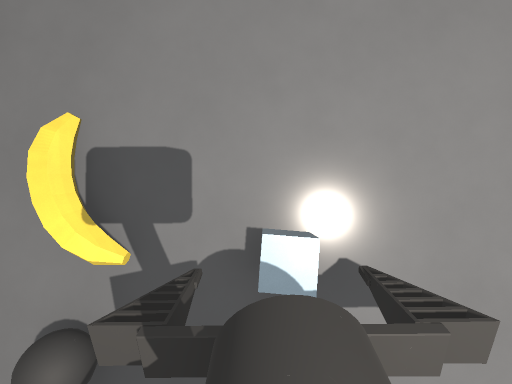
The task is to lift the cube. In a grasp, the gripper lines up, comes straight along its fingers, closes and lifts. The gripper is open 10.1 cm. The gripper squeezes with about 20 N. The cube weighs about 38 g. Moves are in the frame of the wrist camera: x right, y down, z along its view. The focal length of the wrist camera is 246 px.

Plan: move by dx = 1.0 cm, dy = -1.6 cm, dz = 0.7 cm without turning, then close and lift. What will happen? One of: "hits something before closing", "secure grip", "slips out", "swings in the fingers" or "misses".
secure grip
